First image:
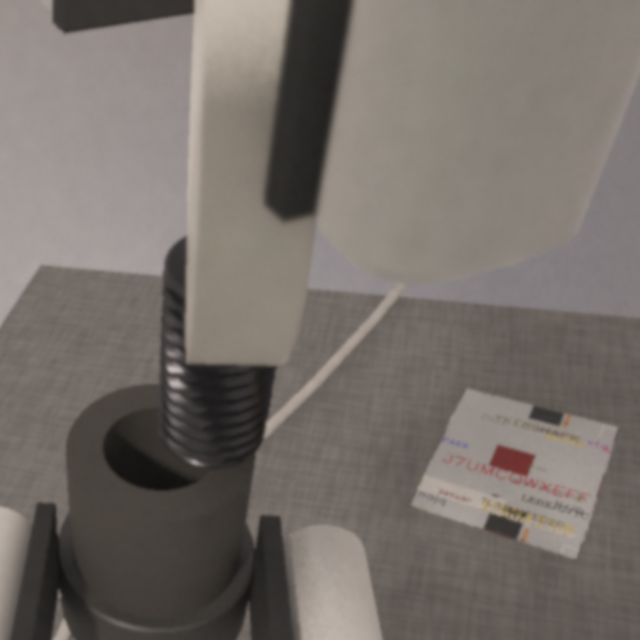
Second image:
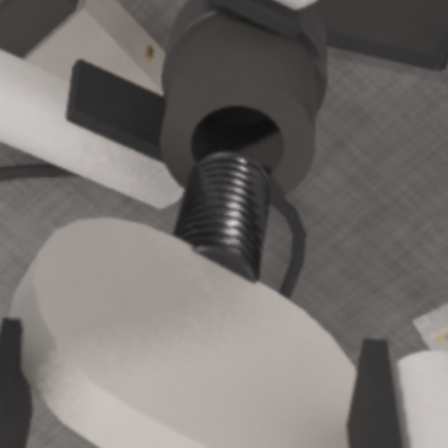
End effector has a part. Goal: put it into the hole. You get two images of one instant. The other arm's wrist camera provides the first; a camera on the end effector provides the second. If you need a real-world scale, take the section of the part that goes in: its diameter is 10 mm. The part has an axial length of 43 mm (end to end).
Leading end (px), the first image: (211, 429)
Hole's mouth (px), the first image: (159, 447)
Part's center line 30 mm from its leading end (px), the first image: (238, 138)
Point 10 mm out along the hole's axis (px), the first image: (163, 365)
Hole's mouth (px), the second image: (237, 146)
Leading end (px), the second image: (229, 186)
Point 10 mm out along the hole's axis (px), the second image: (232, 196)
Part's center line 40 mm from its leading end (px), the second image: (178, 432)
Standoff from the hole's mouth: 0.08 cm
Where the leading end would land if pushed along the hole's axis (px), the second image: (229, 182)
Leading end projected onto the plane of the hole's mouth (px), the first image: (210, 435)
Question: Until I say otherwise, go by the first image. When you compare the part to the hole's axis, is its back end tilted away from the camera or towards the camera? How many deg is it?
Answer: Towards, 4°
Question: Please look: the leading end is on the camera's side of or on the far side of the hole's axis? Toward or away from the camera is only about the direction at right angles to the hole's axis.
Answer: Far side
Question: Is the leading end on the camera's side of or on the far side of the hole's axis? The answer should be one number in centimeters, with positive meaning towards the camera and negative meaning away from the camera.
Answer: -0.20
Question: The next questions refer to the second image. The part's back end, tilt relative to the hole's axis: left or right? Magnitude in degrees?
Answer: Left, 3°
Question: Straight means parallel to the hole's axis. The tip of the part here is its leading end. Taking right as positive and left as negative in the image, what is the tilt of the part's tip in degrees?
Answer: 3°
